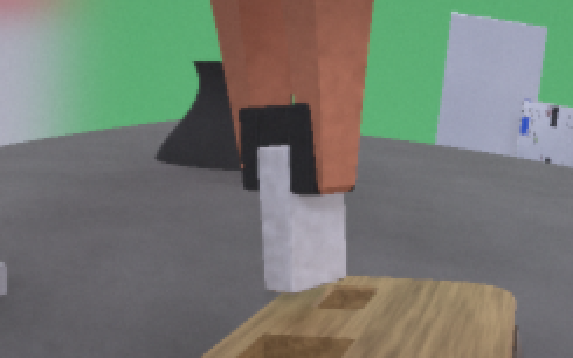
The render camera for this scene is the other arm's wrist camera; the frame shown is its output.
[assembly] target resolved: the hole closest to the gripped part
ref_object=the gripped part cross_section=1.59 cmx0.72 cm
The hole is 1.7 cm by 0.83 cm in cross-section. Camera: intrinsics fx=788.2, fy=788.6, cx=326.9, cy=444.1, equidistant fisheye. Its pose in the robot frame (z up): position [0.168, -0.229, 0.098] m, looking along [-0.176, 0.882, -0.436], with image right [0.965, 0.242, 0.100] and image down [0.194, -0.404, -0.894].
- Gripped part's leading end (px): (307, 284)
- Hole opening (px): (346, 296)
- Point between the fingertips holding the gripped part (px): (296, 189)
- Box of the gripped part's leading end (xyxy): [266, 275, 346, 294]
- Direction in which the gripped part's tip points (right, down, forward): [0.04, 0.91, 0.41]
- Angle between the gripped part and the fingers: 0°
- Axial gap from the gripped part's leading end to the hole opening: 3.1 mm
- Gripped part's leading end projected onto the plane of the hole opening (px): (307, 300)
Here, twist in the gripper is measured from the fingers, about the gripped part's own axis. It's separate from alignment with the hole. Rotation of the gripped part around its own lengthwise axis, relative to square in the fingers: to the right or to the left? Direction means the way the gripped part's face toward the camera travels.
Right
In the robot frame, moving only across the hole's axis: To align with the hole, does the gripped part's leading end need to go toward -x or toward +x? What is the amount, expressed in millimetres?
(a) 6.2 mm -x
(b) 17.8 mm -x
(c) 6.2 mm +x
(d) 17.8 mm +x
c
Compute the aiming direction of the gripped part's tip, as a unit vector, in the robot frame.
[0.14, 0.00, -0.99]
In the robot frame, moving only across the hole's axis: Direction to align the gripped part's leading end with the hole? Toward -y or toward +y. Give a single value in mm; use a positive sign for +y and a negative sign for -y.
+4.4
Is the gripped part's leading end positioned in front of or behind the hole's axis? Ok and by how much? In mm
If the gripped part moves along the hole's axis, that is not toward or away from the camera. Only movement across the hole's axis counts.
2.8 mm in front
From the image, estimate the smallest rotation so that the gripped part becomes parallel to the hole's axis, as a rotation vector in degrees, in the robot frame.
[0, 2, 0]
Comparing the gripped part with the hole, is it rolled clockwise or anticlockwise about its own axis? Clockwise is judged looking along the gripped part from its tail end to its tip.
Clockwise
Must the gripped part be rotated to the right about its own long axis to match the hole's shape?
Yes
